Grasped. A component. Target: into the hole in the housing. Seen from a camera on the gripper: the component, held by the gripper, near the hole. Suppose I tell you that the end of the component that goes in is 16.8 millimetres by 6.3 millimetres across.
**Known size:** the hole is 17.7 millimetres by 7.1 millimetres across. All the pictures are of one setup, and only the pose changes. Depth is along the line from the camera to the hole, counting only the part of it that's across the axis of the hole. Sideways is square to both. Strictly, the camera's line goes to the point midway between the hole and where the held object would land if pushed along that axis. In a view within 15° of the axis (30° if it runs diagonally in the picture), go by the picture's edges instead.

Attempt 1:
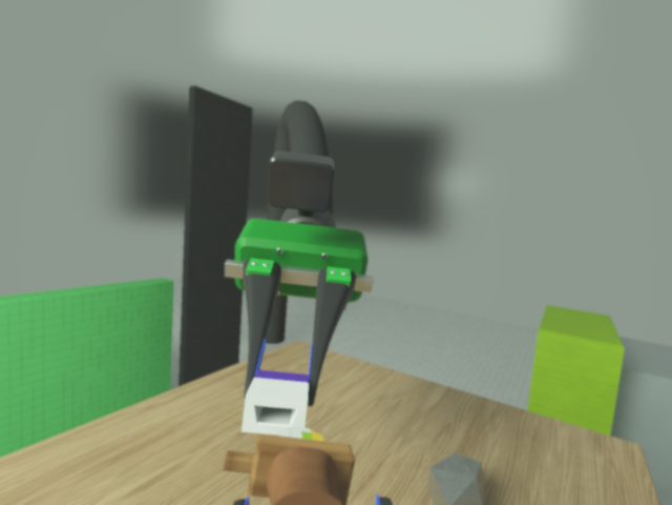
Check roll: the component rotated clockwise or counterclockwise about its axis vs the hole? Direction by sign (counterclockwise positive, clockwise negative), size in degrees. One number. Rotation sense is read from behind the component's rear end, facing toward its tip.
-4
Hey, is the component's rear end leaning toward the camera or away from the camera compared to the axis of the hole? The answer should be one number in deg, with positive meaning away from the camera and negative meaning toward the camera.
1
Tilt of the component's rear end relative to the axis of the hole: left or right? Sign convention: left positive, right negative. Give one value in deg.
-5

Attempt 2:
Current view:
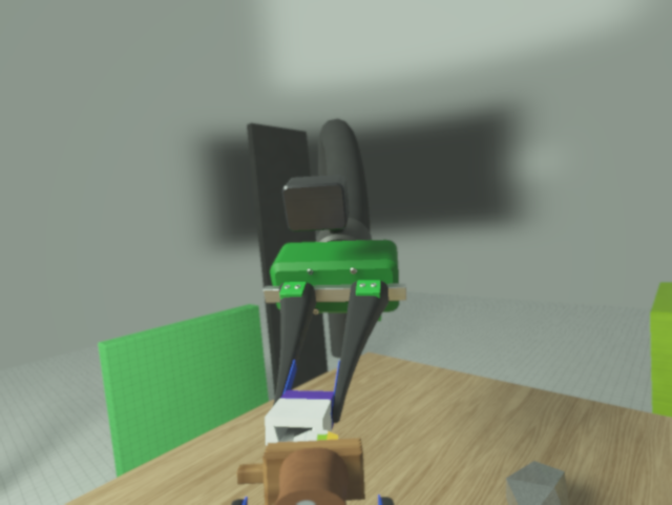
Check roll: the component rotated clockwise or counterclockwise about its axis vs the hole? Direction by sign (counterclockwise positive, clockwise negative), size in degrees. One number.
1
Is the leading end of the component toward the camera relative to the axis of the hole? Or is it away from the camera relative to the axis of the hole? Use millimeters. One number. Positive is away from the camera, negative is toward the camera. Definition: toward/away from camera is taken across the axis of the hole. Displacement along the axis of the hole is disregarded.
-15
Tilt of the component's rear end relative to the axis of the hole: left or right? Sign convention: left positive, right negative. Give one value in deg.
-8

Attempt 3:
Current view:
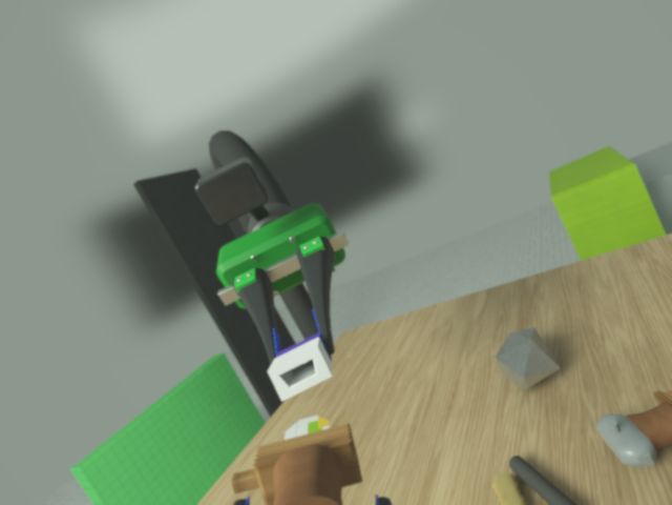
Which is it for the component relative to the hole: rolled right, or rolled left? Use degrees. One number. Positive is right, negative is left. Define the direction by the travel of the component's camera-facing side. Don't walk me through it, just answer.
13
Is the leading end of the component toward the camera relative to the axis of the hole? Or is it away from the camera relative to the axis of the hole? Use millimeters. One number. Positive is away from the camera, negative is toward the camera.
8
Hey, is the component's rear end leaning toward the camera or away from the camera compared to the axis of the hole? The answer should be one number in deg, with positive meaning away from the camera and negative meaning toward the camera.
7
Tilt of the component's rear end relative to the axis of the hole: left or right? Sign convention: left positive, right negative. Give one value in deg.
-4

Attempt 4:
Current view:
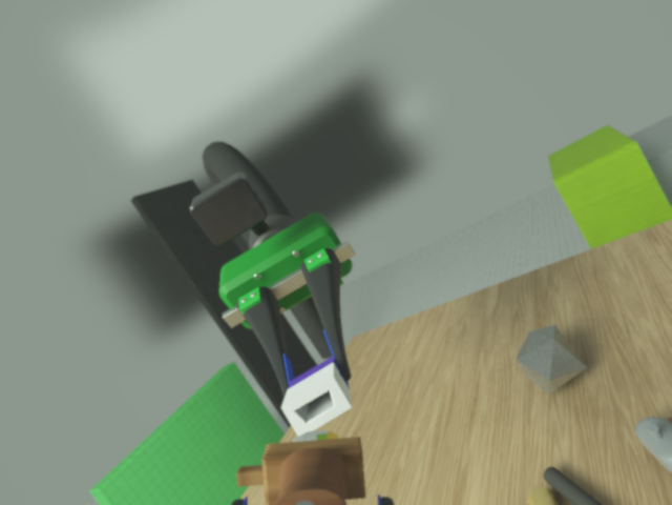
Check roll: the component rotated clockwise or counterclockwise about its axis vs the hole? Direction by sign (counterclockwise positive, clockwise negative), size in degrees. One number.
-26
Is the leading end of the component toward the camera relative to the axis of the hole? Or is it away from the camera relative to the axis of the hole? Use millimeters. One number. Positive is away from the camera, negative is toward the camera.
5
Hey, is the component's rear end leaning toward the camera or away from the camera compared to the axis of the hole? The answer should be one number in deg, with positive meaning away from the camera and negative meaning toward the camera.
0
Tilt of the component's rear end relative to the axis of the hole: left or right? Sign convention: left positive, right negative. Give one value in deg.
0

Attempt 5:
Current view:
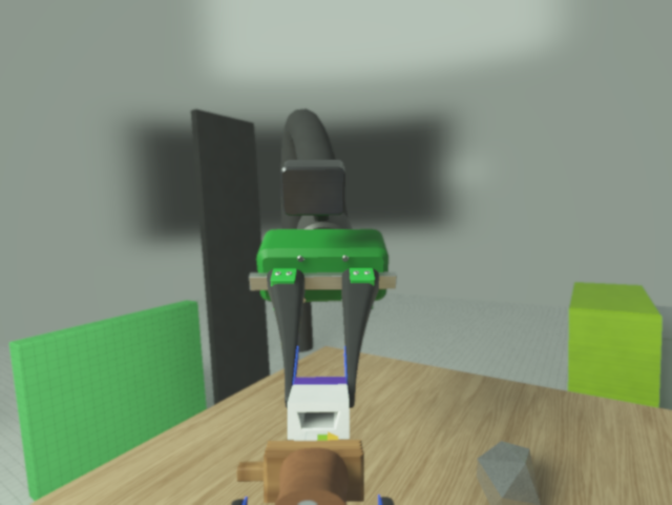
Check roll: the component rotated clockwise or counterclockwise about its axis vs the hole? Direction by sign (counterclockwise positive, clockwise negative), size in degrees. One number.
0
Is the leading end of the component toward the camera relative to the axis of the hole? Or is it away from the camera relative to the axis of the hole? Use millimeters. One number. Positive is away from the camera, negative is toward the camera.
0
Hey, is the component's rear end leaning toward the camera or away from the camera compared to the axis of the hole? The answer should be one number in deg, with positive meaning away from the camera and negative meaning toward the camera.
0
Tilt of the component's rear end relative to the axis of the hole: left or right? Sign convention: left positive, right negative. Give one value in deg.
0

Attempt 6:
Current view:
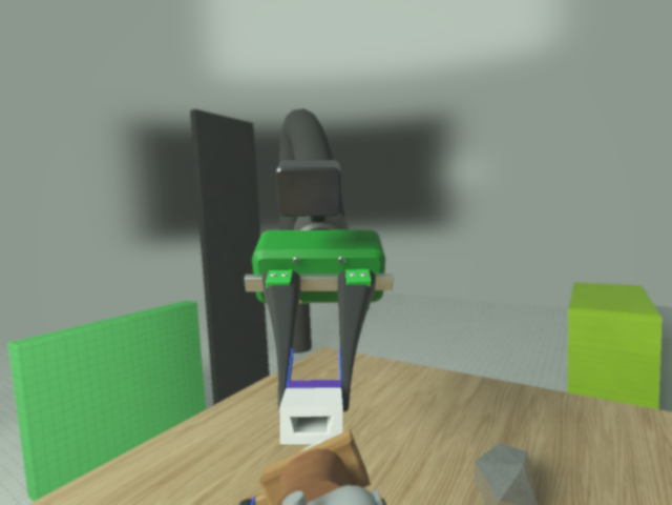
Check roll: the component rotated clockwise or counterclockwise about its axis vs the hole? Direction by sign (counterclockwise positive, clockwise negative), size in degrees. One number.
22
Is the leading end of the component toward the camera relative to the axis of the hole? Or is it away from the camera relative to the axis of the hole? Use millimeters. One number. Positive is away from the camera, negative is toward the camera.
4
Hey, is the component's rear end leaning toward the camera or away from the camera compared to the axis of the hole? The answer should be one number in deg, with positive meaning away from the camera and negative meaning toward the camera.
-7
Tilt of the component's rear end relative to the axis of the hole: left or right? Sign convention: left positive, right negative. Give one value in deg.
-1

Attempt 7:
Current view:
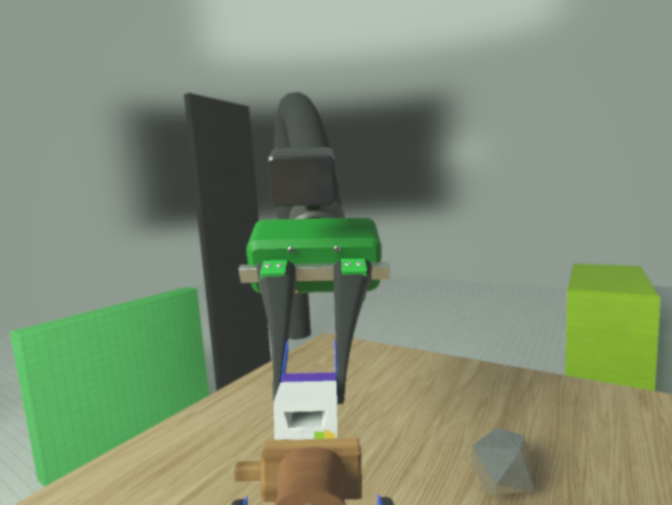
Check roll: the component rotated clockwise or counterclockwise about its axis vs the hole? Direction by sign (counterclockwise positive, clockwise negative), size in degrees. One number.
-1
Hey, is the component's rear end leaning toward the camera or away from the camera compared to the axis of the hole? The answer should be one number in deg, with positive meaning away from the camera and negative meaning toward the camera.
-1
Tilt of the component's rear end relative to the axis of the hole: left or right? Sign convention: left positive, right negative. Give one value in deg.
-1

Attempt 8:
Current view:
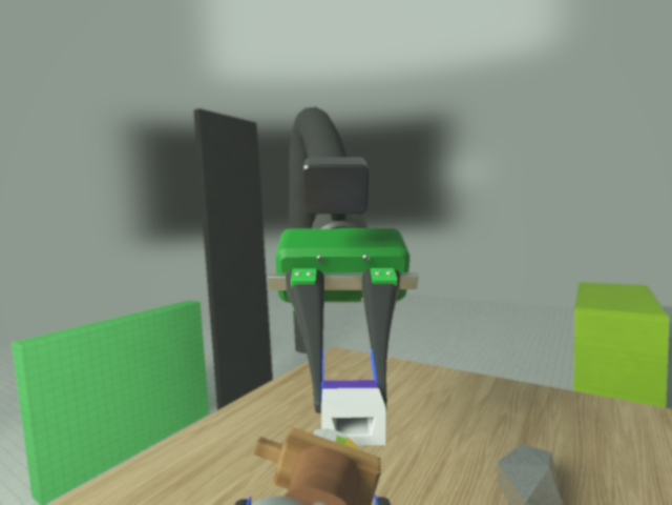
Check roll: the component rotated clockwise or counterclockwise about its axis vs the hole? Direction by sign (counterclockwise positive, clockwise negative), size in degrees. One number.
-17
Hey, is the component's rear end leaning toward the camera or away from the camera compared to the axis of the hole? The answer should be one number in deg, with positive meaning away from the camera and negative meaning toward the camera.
-1
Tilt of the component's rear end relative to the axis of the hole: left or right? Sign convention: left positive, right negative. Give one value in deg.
7
